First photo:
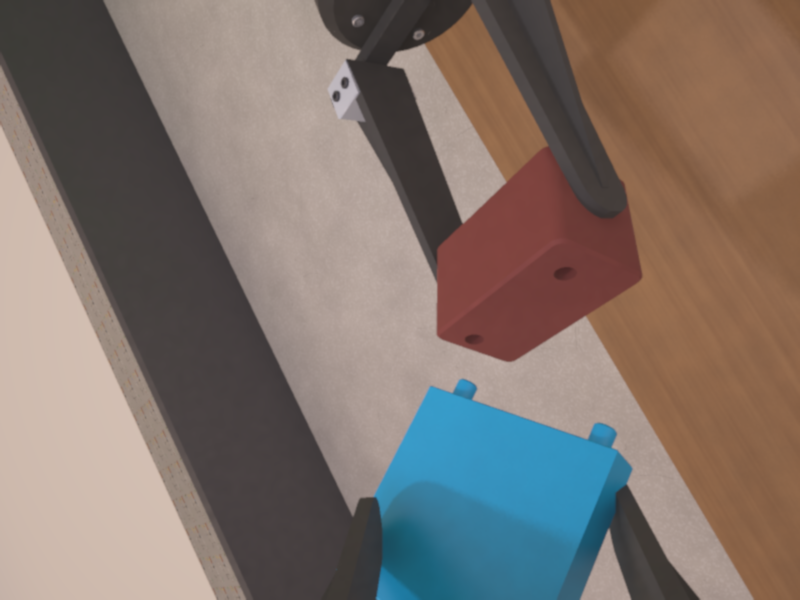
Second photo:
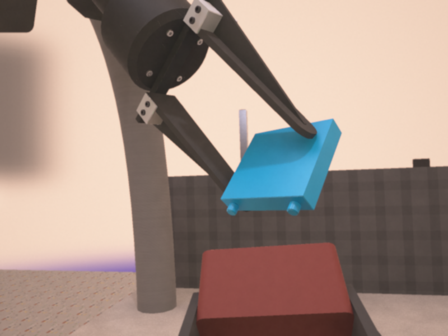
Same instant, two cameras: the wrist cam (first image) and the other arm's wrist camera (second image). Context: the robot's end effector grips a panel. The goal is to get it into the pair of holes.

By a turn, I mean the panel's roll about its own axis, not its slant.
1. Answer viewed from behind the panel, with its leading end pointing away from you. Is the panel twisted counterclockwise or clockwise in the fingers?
counterclockwise
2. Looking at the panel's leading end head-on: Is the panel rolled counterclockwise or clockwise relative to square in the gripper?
clockwise
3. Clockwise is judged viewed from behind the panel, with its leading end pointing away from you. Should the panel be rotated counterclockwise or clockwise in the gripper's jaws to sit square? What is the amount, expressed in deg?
28° clockwise
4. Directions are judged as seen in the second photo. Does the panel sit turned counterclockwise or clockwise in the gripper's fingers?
clockwise
